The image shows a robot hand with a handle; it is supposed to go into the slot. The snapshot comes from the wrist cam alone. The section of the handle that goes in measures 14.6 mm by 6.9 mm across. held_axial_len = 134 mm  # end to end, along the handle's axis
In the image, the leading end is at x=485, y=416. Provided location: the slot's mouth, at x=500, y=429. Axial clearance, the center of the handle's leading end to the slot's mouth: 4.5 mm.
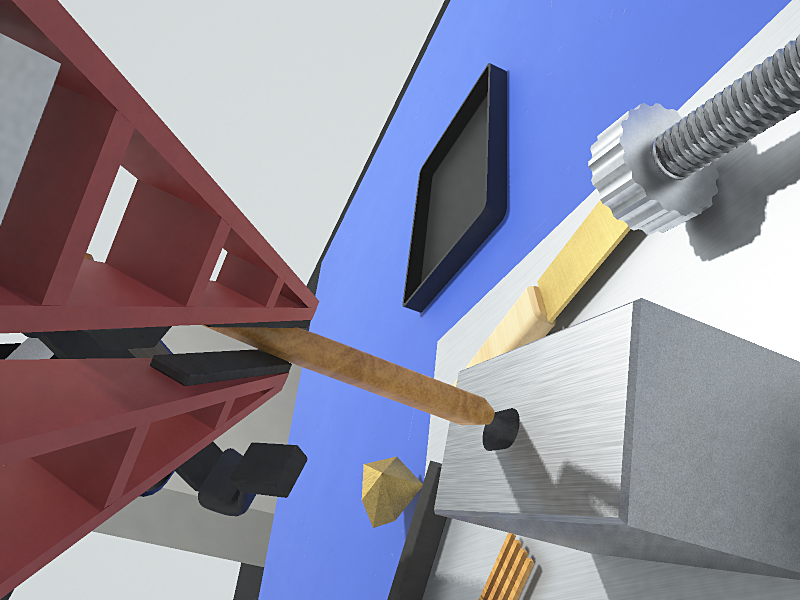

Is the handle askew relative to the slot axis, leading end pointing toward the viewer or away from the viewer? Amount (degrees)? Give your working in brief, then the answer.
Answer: If it were straight, the handle would be seen about 63° from end-on
It's seen about 64° from end-on
Its back end leans 64 - 63 = 1° away from the viewer, so its leading end points toward the viewer
So: toward, 1 degree
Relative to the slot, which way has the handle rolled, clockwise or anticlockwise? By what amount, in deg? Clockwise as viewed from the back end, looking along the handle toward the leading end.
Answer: clockwise, 5 degrees
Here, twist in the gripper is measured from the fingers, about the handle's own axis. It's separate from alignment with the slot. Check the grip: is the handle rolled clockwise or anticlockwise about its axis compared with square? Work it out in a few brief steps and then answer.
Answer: Across its leading end, its midline runs from x=483, y=424 to x=487, y=408
Square in the fingers, that would run from x=482, y=424 to x=489, y=409
So it's rolled about 23° anticlockwise
So: anticlockwise
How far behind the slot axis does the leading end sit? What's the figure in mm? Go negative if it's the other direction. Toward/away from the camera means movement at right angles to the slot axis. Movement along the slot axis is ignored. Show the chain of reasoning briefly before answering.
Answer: Leading end at x=485, y=416, slot at x=500, y=429
Gap along the axis ≈ 4.5 mm
Pushed straight in, it lands at x=501, y=421
Its miss has a component of 1.5 px away from the viewer
Scale that way ≈ 1.91 px/mm
Offset = 1.5 / 1.91 = 0.8 mm
So: 0.8
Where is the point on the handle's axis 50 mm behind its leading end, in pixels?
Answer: x=299, y=347
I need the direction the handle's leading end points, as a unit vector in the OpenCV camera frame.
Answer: [0.89, 0.37, 0.25]
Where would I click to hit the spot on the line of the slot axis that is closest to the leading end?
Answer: x=484, y=425
